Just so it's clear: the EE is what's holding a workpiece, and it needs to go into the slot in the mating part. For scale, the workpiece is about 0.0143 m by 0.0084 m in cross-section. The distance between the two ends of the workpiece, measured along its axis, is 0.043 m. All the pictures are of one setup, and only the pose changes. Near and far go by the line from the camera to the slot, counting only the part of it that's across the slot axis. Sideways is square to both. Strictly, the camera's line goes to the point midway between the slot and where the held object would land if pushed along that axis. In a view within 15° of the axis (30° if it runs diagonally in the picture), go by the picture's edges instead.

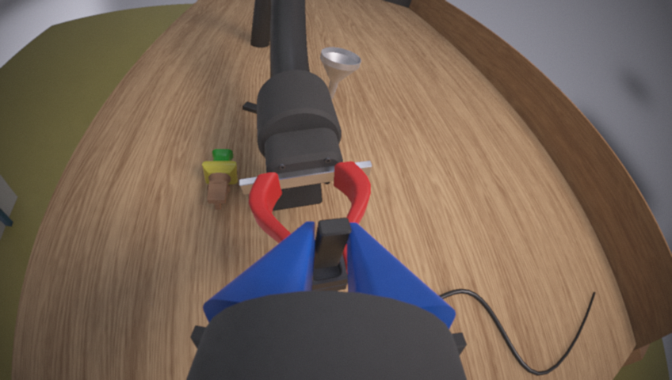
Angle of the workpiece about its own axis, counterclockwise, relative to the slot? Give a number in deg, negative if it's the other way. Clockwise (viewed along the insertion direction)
0
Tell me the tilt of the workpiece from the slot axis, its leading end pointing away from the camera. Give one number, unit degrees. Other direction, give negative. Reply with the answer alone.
0
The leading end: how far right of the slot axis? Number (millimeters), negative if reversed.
-0.2
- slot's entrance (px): [325, 268]

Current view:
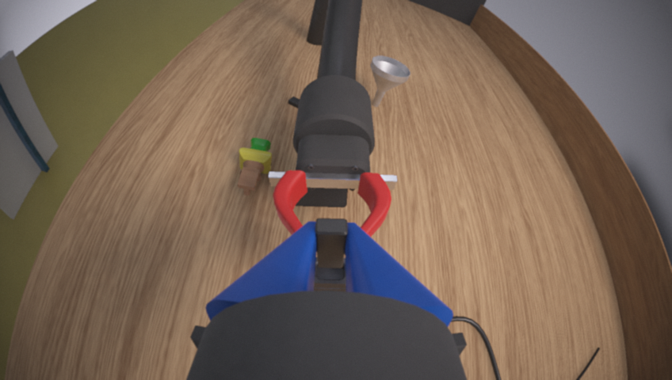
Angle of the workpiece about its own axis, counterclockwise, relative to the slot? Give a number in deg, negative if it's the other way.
0
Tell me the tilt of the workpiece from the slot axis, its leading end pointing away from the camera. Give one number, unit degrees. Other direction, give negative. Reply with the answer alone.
0
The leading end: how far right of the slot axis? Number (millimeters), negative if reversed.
0.0
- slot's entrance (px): [330, 270]

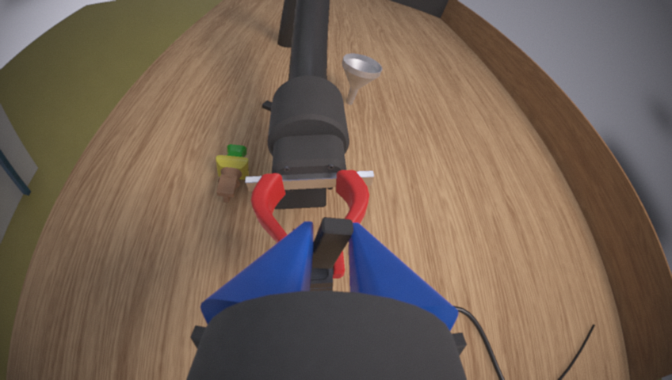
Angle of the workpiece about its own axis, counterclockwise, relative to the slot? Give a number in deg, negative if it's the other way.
-2
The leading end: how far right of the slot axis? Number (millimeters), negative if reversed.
+4.5
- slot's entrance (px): [313, 270]

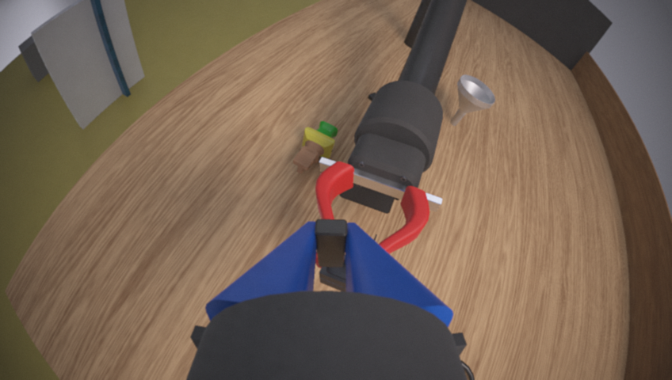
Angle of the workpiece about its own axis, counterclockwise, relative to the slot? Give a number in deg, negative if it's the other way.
+22
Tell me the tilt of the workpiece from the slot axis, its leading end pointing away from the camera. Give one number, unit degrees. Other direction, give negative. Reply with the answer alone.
0
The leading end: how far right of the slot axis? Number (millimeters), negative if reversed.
-6.8
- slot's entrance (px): [341, 267]

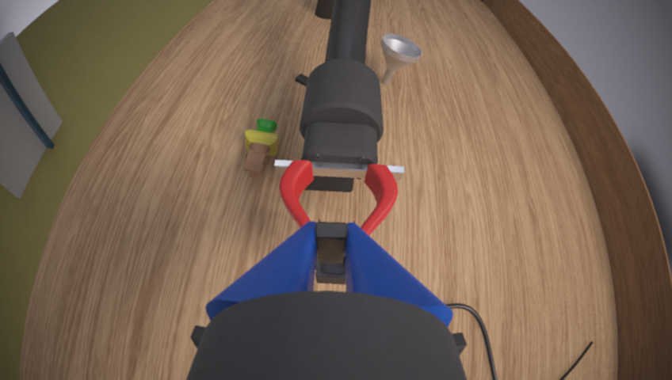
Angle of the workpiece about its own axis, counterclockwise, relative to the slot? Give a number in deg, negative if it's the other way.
+2
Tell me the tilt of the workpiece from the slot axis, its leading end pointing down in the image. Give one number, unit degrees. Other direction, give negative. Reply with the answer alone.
0
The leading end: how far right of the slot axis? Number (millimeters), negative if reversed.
-2.7
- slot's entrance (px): [334, 264]

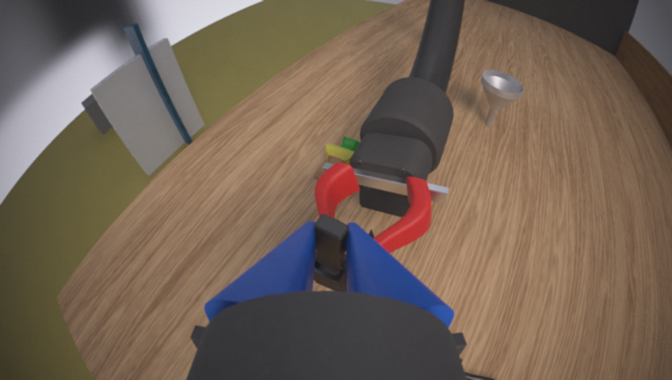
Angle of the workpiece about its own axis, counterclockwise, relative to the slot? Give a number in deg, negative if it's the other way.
0
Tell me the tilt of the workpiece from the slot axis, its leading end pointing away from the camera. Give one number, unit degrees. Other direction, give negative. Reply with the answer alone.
+13
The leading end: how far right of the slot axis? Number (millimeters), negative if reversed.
+1.1
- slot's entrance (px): [328, 262]

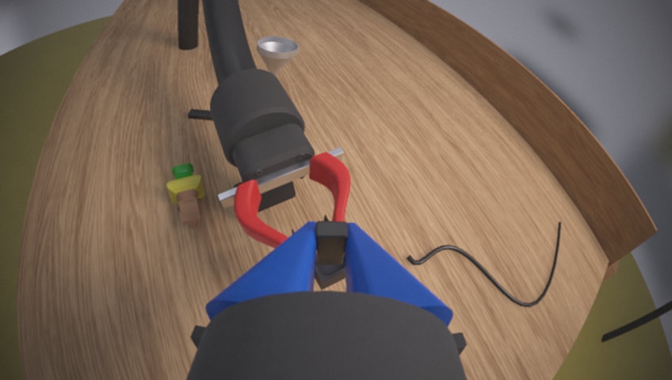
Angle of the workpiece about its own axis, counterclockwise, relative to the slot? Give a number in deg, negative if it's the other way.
-28
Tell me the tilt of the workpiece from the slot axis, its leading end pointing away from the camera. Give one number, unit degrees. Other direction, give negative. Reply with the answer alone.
+1
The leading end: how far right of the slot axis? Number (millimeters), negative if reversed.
-1.4
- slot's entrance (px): [332, 261]

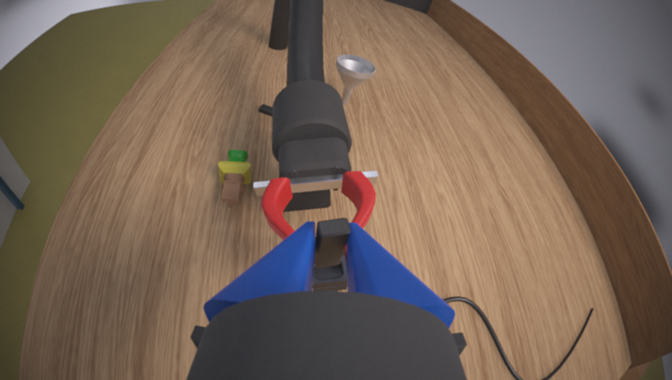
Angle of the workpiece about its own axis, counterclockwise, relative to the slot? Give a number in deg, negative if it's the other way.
+5
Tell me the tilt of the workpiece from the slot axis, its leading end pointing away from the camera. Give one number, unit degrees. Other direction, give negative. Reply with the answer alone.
+2
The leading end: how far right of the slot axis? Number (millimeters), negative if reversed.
-1.3
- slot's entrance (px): [328, 269]
